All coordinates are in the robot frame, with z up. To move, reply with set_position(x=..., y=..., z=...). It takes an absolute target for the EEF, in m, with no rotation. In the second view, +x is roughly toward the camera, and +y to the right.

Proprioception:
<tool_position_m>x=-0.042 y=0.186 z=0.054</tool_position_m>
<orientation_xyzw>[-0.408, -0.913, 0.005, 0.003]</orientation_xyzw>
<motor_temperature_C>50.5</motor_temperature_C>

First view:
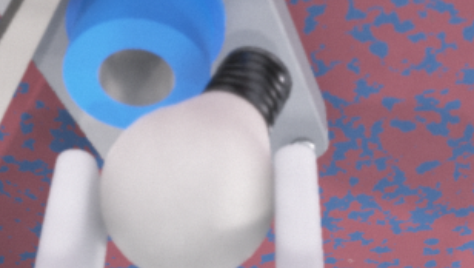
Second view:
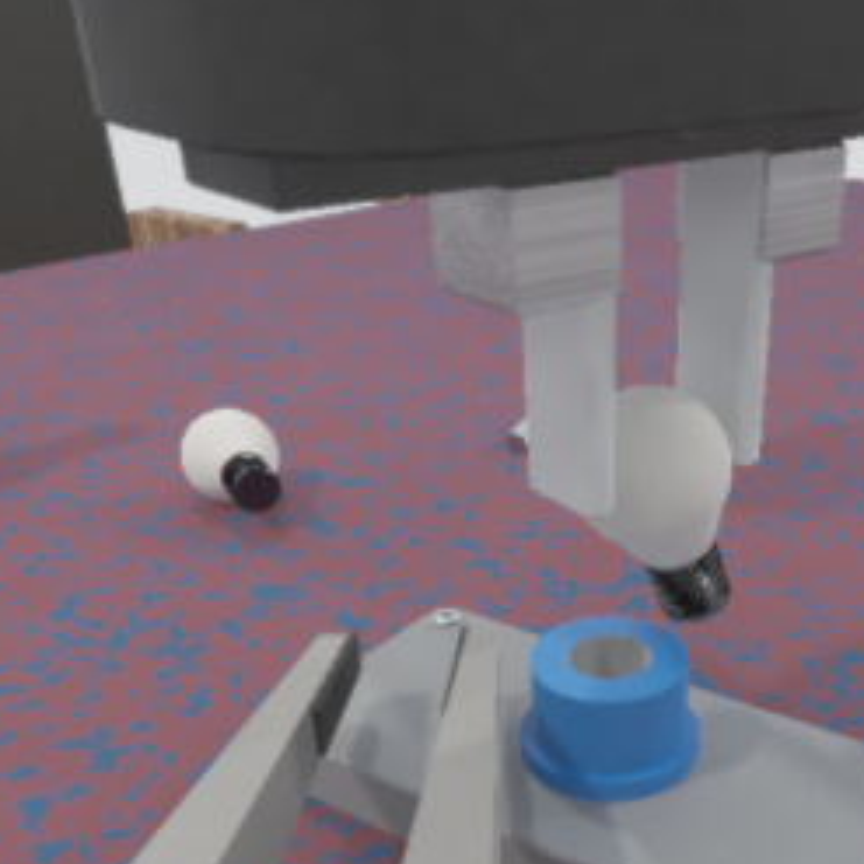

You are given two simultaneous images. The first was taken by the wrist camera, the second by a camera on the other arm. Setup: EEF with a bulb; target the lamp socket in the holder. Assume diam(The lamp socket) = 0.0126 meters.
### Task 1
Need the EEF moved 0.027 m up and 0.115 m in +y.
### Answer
set_position(x=-0.042, y=0.301, z=0.081)

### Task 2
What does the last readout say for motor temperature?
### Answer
50.5 C

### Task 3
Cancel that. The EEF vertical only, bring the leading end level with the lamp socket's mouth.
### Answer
set_position(x=-0.042, y=0.186, z=0.052)
